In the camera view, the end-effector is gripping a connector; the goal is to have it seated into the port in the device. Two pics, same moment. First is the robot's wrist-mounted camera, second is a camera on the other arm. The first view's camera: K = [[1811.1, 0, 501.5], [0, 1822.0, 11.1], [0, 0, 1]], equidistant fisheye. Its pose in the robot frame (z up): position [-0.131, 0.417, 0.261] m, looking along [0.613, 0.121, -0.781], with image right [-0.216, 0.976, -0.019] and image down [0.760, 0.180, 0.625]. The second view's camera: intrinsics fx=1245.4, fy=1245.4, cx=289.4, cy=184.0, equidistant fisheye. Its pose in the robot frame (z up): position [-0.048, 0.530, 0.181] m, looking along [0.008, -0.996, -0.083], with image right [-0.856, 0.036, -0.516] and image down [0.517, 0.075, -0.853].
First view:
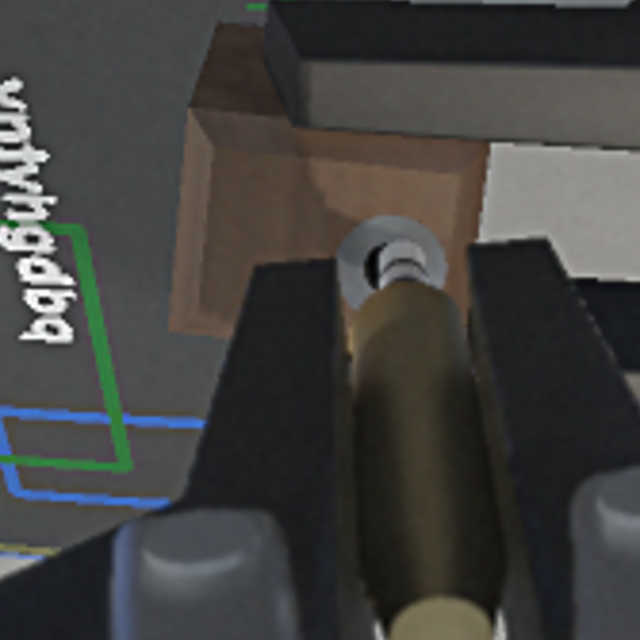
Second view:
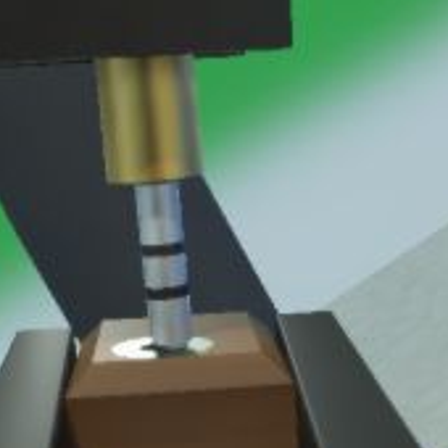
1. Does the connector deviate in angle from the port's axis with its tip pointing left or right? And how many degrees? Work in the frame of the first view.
0.1 deg left

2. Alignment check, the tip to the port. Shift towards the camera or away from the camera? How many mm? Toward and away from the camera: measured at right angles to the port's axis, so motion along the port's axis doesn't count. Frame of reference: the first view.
0.7 mm away

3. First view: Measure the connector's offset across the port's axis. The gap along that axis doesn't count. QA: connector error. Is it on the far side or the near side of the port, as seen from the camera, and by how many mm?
Near side, 0.7 mm

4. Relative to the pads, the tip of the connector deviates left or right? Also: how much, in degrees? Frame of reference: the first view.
0.0 deg

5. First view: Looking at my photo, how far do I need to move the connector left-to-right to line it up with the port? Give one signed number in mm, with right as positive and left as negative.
-0.9 mm

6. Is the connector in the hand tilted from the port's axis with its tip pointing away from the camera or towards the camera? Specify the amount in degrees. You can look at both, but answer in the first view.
2.2 deg towards

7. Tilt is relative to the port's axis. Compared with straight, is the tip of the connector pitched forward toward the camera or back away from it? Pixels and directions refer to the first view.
The tip is pitched forward toward the camera.
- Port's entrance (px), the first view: (390, 268)
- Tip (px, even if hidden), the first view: (401, 259)
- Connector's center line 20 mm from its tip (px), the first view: (412, 371)
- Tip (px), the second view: (173, 346)
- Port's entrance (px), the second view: (163, 347)
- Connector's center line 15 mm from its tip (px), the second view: (154, 164)
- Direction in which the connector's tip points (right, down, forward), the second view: [0.09, 0.99, 0.09]
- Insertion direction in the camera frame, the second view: [0.05, 1.00, 0.08]
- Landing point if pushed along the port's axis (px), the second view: (173, 348)
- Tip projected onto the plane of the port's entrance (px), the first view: (401, 259)
